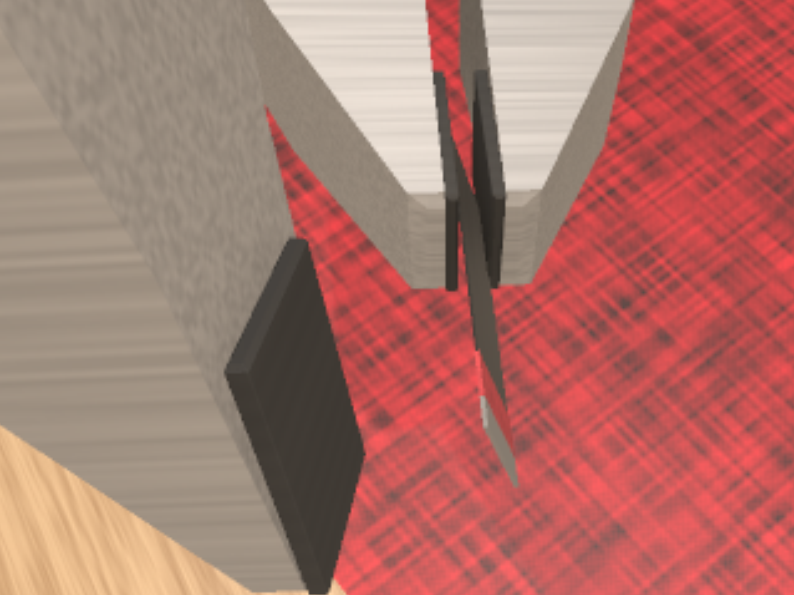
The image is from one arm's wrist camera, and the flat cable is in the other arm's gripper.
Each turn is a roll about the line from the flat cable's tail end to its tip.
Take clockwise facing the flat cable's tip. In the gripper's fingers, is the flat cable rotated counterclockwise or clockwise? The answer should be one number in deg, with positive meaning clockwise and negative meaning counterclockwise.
-16
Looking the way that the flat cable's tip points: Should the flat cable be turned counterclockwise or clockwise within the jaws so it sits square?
counterclockwise
